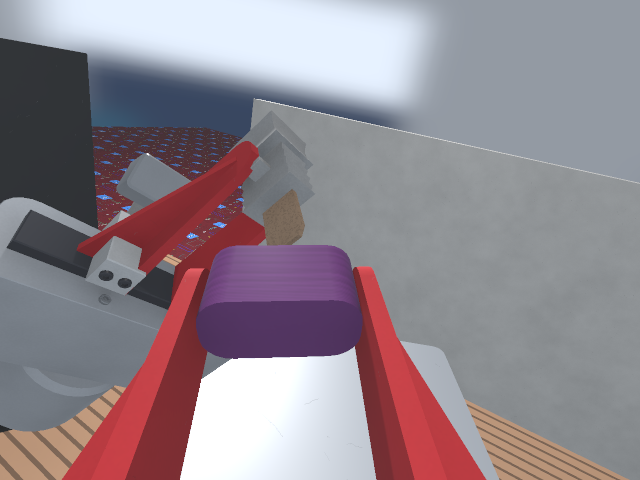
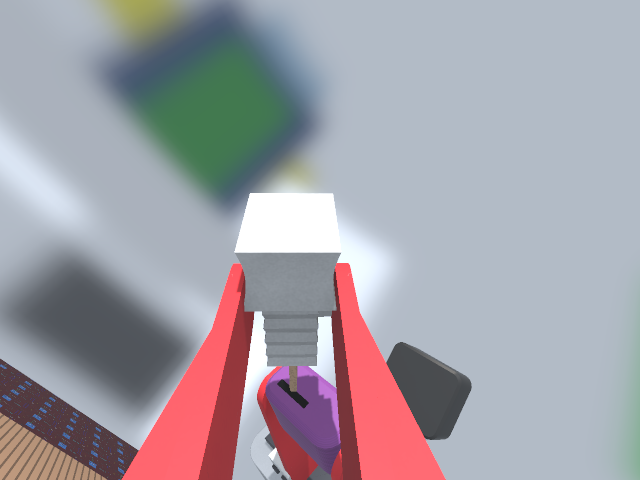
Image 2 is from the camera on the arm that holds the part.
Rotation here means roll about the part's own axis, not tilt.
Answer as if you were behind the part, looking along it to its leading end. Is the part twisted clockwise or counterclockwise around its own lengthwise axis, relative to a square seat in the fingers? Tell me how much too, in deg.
0°
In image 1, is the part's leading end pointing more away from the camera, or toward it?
toward
